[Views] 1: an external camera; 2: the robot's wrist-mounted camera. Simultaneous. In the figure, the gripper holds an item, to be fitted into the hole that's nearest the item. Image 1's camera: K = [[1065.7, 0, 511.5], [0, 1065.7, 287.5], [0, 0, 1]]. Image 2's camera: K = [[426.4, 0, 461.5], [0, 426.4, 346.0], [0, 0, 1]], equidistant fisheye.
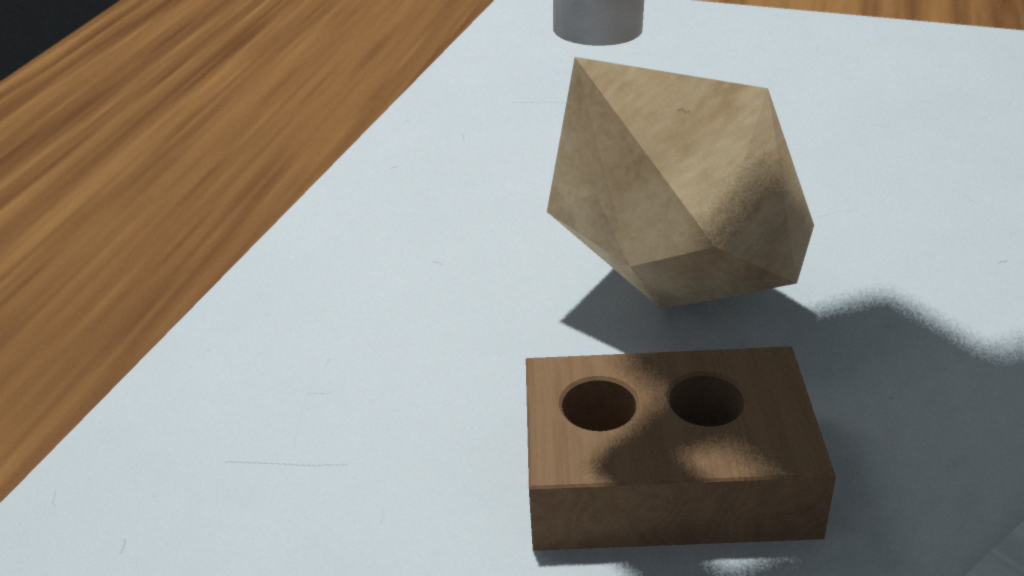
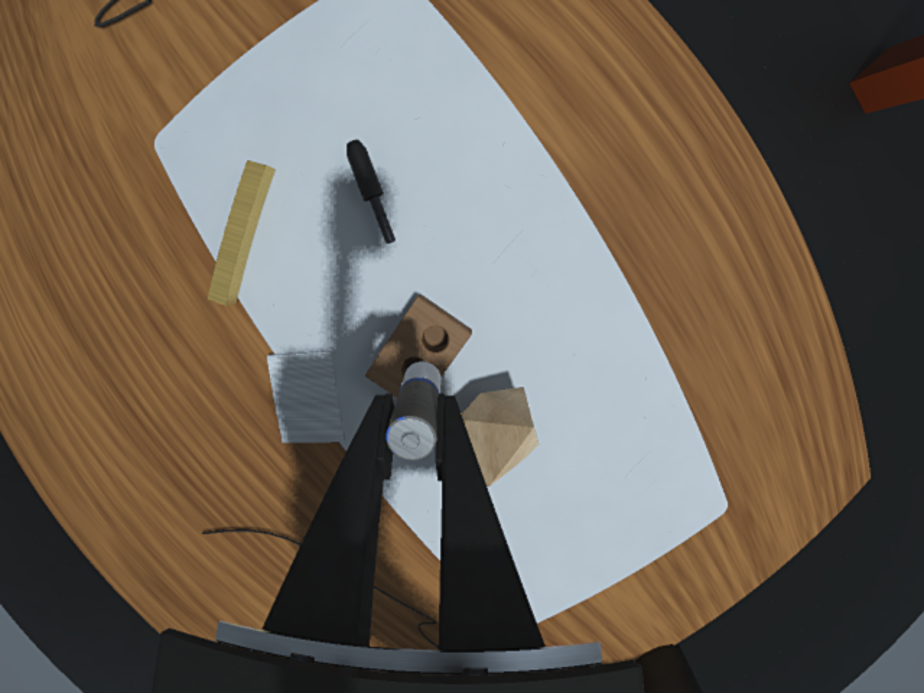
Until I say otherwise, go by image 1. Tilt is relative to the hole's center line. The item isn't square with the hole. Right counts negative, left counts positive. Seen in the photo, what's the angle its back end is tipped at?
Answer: -2.4°
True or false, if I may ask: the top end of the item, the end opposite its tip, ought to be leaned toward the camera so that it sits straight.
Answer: True
